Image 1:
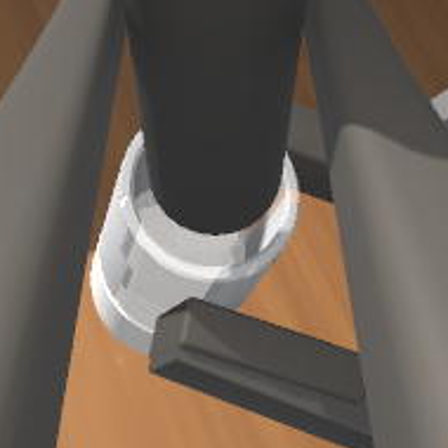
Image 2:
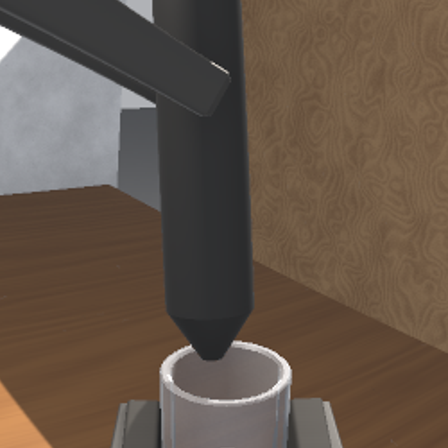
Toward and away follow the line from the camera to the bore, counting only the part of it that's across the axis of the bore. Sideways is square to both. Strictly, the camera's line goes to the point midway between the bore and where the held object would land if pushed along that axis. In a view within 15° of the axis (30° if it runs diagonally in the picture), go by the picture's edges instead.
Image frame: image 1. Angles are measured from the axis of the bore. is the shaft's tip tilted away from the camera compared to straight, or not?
yes
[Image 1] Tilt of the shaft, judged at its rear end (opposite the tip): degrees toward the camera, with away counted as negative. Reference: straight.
5°
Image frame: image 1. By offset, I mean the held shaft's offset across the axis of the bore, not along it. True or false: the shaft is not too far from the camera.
True
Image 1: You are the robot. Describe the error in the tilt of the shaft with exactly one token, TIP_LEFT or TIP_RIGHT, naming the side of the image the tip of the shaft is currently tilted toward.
TIP_RIGHT
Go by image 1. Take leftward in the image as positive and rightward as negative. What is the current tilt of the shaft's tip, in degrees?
-10°
